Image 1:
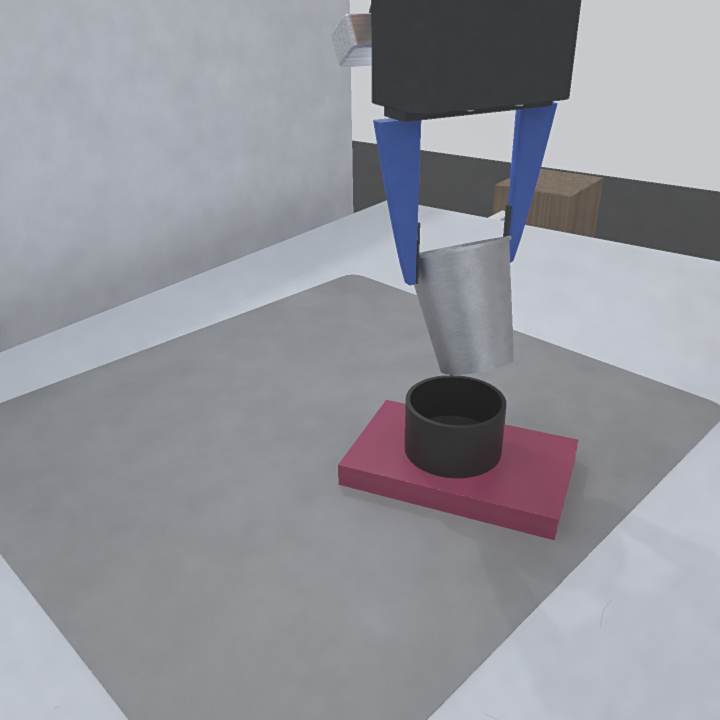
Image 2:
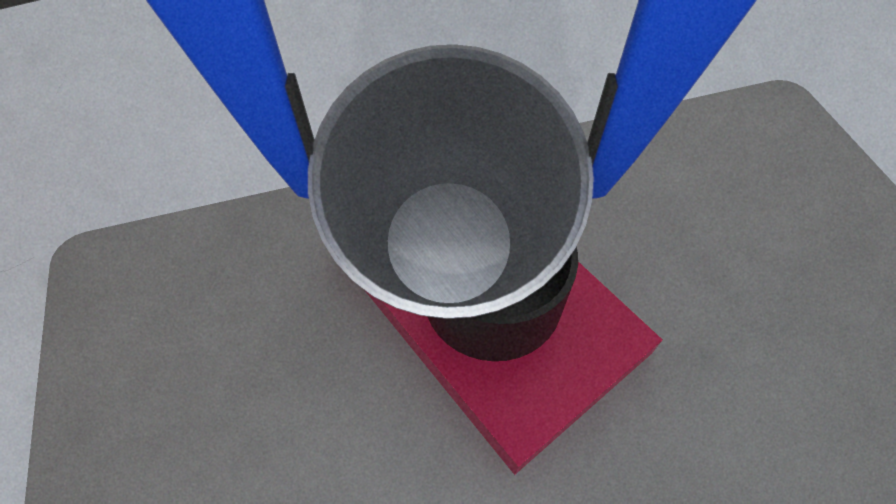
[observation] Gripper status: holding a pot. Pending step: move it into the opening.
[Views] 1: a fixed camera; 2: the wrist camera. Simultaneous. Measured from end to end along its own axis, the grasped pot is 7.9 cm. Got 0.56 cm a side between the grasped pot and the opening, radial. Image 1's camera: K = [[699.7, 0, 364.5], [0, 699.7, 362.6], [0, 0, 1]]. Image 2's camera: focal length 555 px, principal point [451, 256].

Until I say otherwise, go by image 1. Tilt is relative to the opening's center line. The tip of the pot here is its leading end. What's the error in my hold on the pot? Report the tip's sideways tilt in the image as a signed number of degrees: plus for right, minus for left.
13°
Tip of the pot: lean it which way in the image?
Left
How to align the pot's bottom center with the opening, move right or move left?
left
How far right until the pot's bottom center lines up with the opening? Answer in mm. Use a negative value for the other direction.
-12.3
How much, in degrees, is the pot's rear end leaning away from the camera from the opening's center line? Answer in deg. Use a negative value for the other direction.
17
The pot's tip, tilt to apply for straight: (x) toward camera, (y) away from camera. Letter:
y
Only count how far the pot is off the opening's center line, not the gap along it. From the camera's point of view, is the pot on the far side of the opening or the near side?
The far side
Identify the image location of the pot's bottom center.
[476, 365]
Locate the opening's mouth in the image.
[455, 399]
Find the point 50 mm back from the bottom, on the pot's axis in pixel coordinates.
[464, 291]
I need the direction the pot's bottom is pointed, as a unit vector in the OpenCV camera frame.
[0.19, 0.97, 0.17]
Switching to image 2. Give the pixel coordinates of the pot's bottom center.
[448, 242]
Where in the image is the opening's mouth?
[498, 252]
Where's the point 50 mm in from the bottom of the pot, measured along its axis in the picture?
[449, 207]
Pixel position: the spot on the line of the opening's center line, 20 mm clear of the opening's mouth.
[502, 224]
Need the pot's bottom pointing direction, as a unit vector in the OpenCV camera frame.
[-0.01, 0.19, 0.98]
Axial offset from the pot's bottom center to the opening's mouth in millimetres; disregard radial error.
17.3 mm
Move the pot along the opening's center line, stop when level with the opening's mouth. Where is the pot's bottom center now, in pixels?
[449, 265]
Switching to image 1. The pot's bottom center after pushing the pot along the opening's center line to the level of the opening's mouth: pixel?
[475, 387]
